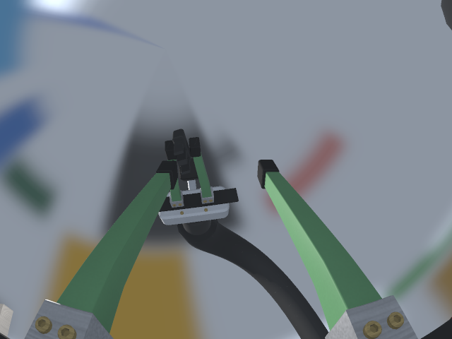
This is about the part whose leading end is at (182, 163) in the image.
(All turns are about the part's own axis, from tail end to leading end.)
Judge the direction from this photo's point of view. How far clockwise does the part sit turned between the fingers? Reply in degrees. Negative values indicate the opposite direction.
-10.1
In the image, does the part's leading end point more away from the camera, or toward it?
toward
